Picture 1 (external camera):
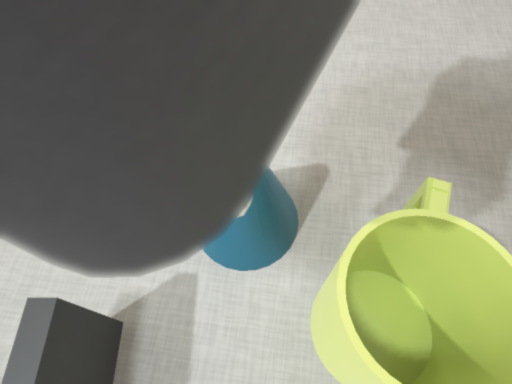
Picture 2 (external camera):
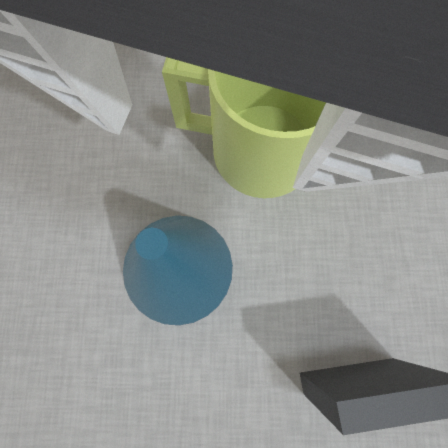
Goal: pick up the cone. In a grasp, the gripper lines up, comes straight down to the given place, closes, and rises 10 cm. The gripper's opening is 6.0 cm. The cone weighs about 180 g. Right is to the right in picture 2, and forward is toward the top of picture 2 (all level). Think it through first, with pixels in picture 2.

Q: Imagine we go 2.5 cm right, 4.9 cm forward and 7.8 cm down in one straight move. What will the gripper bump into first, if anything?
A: Path of the gripper's tip: [210, 145] to [260, 128]
Height above the table: 15.5 cm to 7.7 cm
After 7.4 cm, a finger hits the mug at [314, 132].
Answer: The mug
